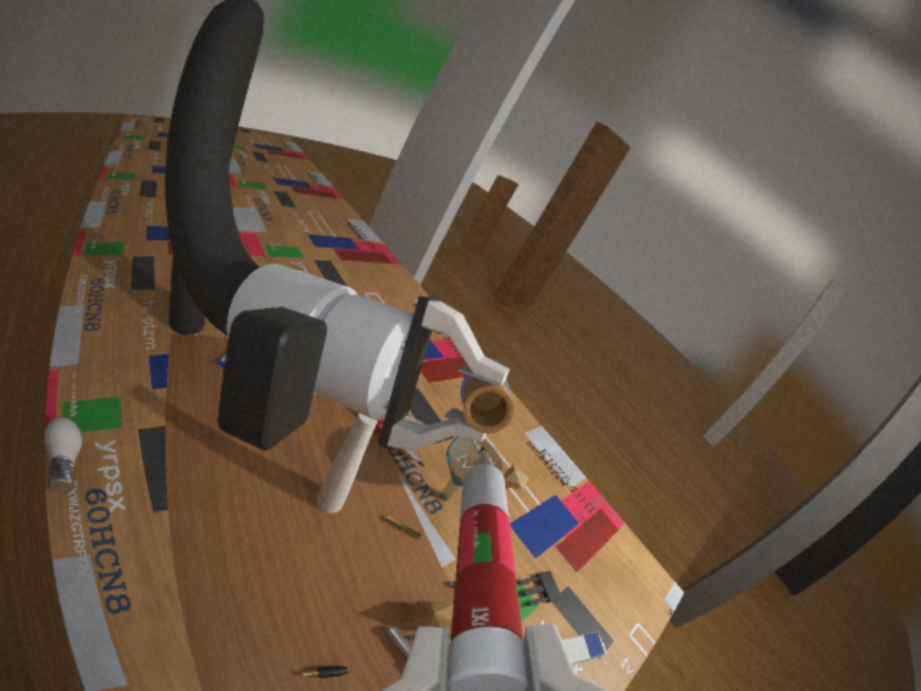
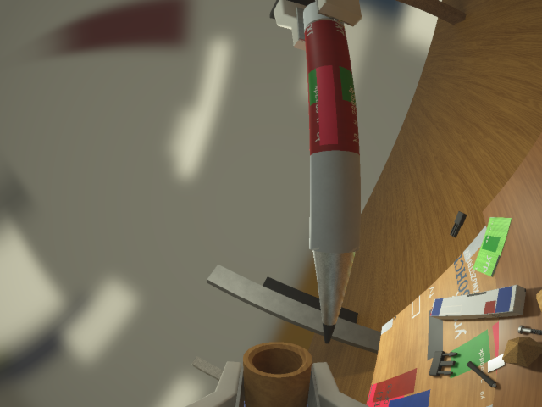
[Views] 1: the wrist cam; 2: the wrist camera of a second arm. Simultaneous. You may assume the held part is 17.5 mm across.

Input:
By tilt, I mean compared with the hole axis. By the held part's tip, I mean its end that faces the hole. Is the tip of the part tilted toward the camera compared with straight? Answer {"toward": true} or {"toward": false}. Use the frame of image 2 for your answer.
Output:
{"toward": false}
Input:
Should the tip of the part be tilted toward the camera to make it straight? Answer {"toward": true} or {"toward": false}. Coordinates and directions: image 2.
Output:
{"toward": true}
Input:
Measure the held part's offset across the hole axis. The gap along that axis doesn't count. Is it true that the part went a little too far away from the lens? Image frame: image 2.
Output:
Yes
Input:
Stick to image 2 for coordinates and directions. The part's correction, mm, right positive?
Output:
-18.1 mm
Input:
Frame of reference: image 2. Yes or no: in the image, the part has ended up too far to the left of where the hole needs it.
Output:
No
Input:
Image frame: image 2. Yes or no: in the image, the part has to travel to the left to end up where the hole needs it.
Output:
Yes
